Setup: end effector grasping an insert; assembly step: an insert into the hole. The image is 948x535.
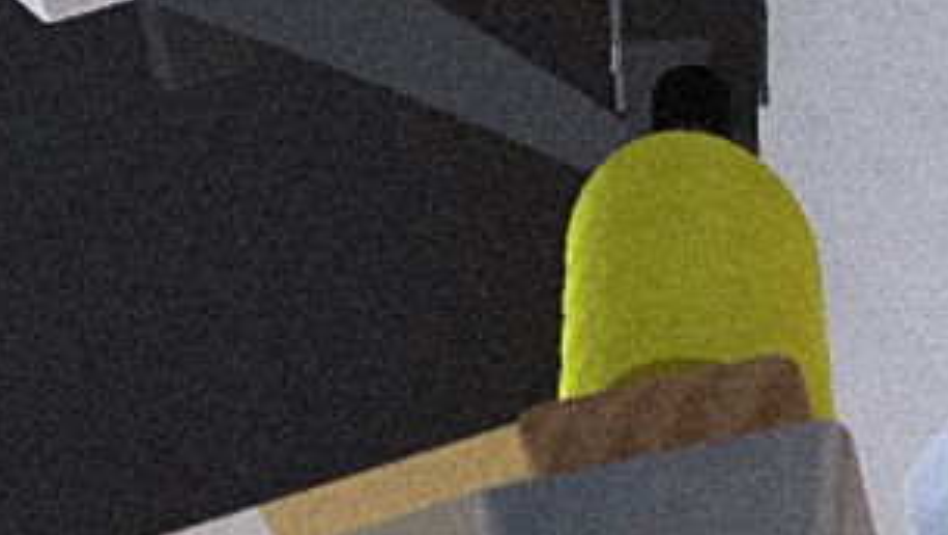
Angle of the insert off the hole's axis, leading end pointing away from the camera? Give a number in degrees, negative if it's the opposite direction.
0
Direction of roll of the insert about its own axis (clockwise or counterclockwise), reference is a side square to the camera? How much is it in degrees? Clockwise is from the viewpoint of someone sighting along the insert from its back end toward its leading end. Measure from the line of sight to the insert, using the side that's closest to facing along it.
counterclockwise, 12°
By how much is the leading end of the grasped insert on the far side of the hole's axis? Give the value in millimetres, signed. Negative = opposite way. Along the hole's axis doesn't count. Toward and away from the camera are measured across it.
2.5
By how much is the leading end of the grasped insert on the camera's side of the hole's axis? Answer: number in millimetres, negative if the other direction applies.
-2.5
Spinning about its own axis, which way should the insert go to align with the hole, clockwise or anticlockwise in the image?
It should go clockwise.
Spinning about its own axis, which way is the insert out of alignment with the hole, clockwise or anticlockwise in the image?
It's out anticlockwise.
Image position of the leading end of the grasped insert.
[692, 173]
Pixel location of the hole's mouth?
[692, 119]
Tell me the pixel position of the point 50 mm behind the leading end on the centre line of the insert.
[700, 496]
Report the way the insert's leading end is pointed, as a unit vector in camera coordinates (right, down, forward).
[-0.02, -0.67, 0.74]
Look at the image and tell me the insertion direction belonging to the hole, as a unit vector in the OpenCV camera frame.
[-0.02, -0.67, 0.74]
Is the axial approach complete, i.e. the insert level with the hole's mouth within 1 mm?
no
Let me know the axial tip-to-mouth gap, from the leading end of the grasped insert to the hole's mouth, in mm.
5.3 mm
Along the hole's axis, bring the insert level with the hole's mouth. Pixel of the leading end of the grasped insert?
[691, 145]
